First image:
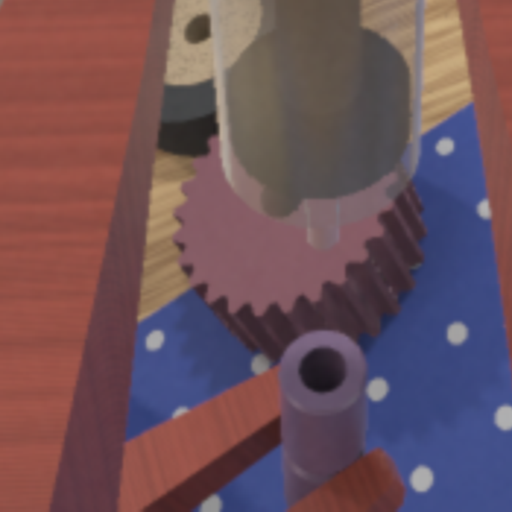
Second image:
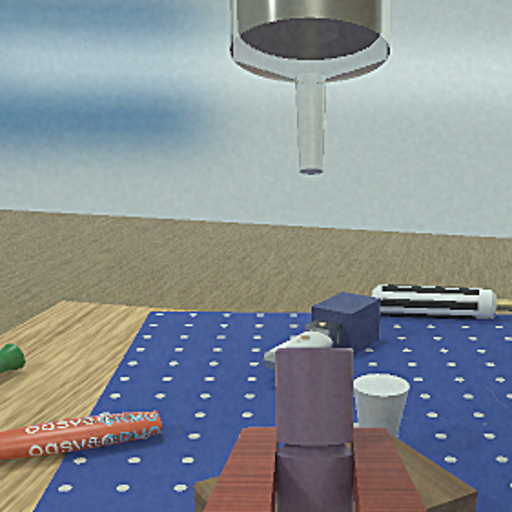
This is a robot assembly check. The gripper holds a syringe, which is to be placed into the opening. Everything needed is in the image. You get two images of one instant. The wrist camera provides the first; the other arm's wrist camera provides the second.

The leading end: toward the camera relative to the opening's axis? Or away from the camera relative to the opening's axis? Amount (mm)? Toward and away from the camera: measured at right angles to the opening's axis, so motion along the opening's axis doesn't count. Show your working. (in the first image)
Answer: The first image: leading end at [323, 238], opening at [323, 369]
The second image: leading end at [311, 171], opening at [314, 347]
Let g be the gap along the axis, d the offset away from the first image's camera, and s the offset to the right in the first image
s ≈ 0.2 mm
In the first image it looks 12.9 mm out along the axis: 0.53 g + 0.85 d = 12.9
In the second image it looks 23.3 mm out along the axis: 1.0 g - 0.01 s = 23.3
Solving: g = 23.3 mm, d = 0.6 mm
Answer: Away, 0.6 mm

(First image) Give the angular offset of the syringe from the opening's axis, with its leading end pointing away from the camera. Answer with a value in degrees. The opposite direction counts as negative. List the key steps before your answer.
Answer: If it were straight, the syringe would be seen about 38° from end-on
It's seen about 38° from end-on
Its back end leans 38 - 38 = 0°
Answer: 0
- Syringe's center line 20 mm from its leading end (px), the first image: [320, 108]
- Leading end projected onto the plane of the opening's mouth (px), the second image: [311, 347]
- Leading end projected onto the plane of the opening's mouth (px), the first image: [324, 365]
